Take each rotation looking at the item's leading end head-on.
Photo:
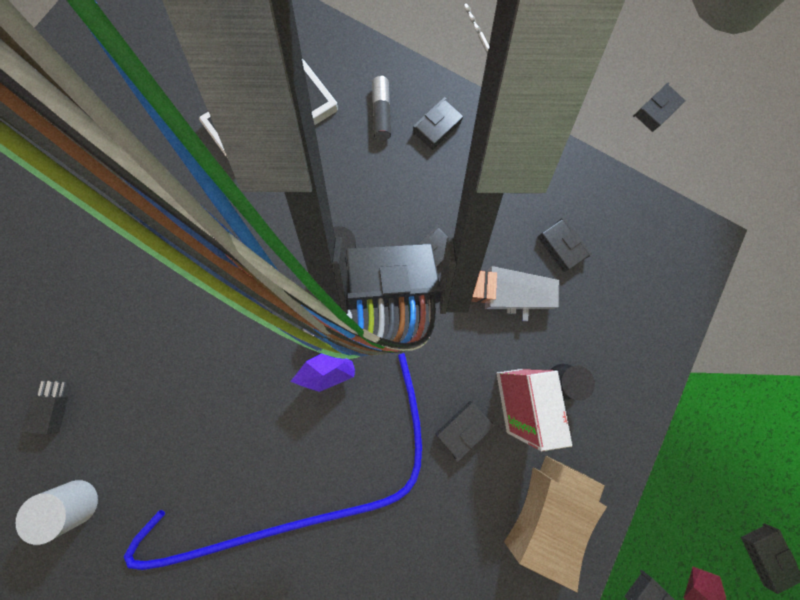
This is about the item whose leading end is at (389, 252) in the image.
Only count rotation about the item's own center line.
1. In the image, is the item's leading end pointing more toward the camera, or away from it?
away
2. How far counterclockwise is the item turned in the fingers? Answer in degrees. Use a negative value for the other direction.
5.1
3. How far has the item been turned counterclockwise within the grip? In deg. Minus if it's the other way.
5.1
